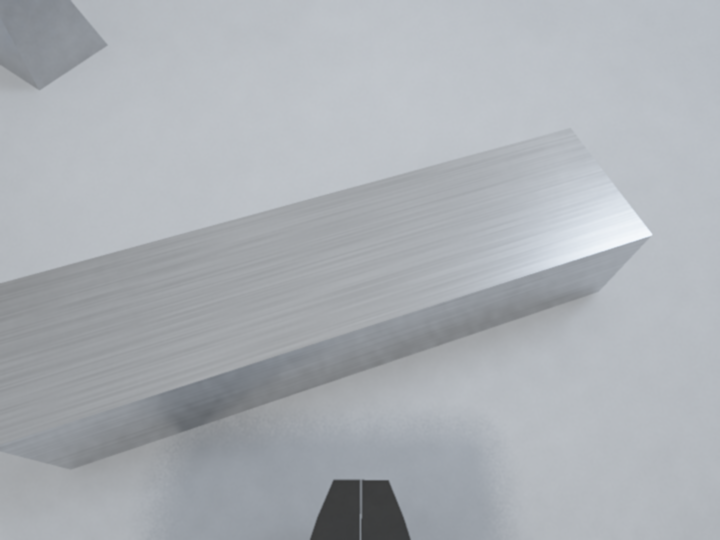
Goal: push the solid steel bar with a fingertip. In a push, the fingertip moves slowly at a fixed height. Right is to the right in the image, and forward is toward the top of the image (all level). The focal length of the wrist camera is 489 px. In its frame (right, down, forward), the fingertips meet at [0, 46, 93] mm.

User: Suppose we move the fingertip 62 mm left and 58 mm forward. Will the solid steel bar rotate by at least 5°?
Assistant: Yes.

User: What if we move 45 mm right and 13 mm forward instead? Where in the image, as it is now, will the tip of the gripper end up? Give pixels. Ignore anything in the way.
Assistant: [580, 440]
